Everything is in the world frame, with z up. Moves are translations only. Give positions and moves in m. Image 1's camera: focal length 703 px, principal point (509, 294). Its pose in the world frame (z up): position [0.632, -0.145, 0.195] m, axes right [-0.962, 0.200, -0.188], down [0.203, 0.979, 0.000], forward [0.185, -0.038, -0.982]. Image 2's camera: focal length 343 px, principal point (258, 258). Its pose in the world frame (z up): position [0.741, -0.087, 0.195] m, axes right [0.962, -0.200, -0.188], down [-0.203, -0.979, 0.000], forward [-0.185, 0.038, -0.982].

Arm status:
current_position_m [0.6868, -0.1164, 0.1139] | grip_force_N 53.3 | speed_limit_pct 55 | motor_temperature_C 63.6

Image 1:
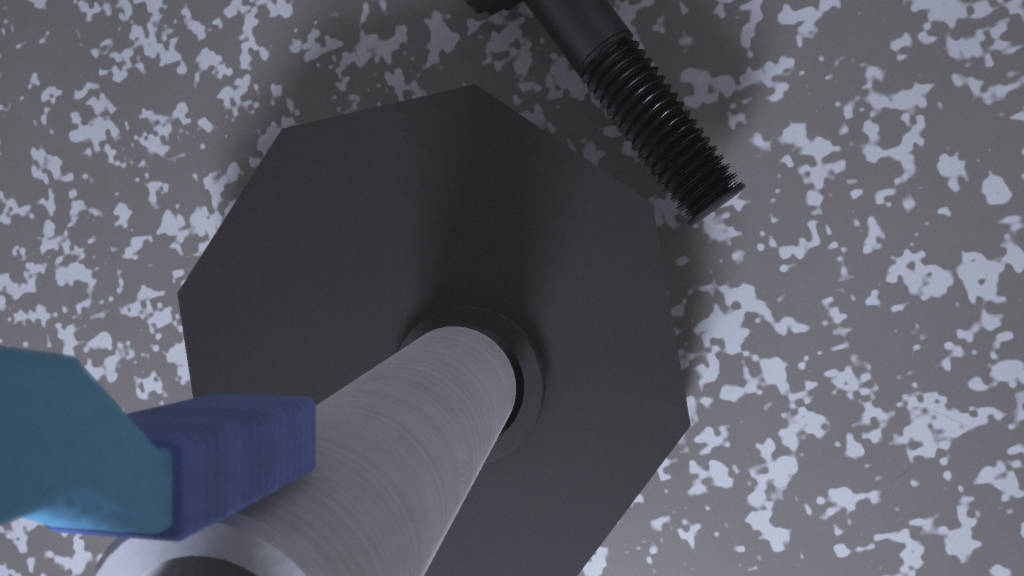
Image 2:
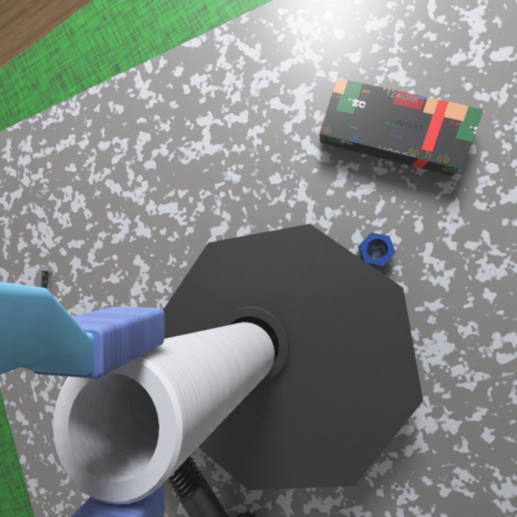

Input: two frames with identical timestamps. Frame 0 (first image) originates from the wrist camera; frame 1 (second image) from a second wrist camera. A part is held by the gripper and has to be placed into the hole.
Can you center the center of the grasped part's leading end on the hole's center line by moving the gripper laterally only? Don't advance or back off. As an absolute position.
[0.6874, -0.1152, 0.1139]

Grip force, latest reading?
53.3 N
